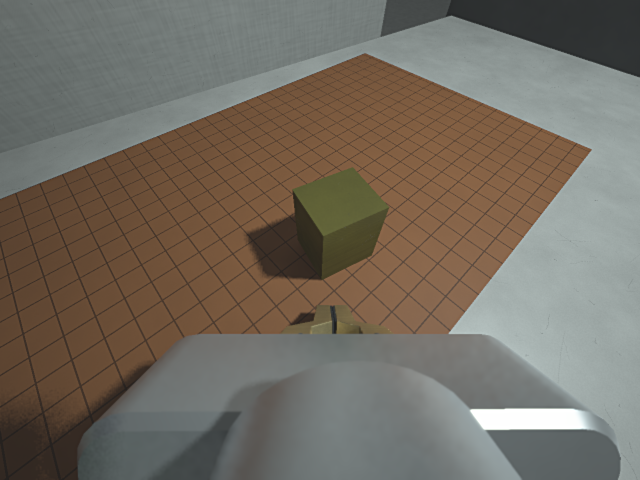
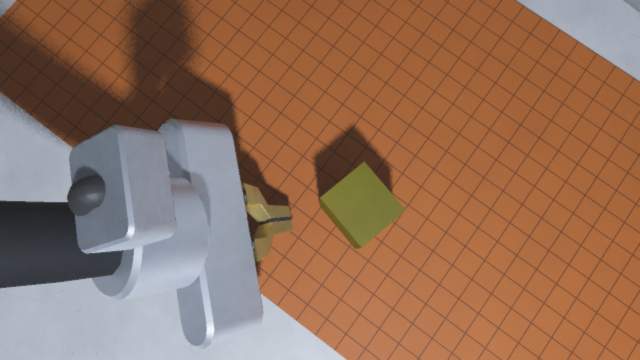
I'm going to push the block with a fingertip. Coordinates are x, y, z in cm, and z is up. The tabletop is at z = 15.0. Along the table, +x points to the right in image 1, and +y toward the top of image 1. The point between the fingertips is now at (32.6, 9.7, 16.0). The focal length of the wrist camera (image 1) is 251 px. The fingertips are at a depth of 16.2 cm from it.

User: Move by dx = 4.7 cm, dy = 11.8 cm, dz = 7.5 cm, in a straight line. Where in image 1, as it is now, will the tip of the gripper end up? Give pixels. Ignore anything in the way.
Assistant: (404, 102)

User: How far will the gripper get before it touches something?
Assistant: About 3.7 cm
